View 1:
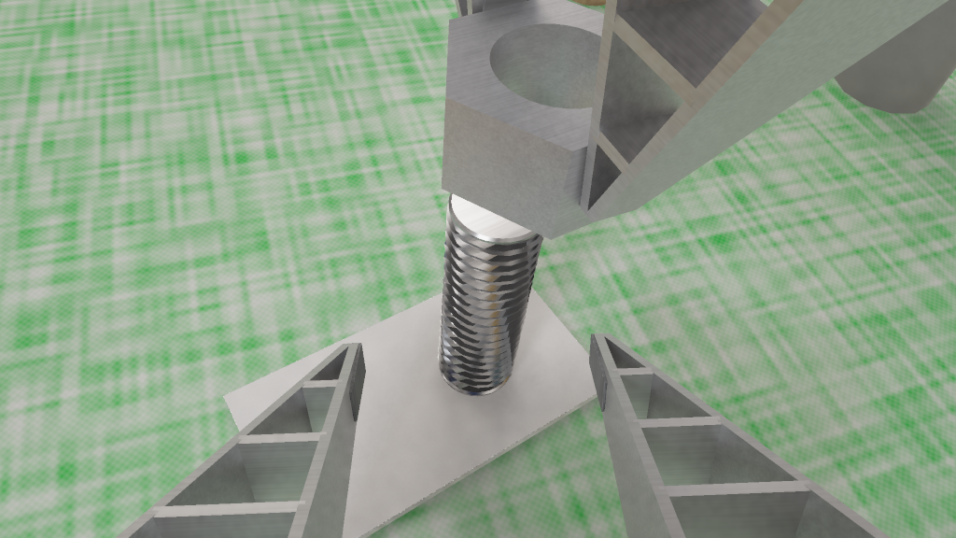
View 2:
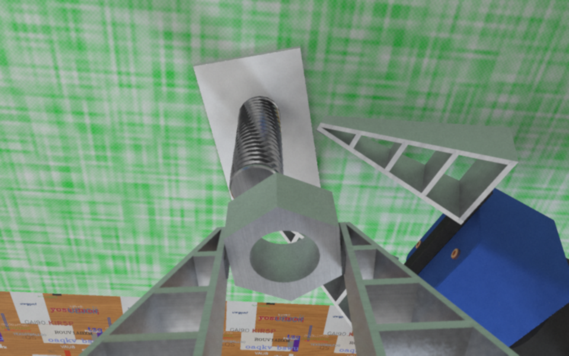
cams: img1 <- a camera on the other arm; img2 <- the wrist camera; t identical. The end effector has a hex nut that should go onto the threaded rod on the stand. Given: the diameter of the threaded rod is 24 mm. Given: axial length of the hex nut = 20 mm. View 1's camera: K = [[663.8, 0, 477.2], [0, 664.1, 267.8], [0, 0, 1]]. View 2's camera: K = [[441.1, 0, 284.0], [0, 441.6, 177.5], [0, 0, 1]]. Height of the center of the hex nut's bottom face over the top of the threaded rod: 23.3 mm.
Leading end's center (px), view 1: (542, 154)
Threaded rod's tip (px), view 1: (498, 202)
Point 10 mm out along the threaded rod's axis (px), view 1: (503, 170)
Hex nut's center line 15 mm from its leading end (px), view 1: (555, 89)
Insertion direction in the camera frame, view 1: [-0.08, 0.62, 0.78]
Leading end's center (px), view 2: (283, 220)
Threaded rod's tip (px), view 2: (256, 189)
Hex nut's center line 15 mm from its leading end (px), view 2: (284, 247)
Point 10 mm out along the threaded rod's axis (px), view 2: (256, 203)
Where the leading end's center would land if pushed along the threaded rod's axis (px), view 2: (281, 185)
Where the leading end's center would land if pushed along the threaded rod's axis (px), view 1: (526, 234)
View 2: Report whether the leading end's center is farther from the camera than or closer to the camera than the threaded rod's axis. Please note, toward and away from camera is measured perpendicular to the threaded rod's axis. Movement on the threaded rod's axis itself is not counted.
Closer
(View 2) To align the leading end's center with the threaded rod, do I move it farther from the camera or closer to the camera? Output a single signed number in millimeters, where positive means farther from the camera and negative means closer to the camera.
+1.9
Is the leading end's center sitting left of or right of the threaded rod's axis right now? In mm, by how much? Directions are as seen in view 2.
10.7 mm right
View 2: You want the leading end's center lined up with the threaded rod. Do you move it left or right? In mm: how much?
10.7 mm left
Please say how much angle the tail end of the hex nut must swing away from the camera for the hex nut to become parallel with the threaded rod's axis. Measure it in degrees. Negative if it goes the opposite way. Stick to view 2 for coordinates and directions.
0
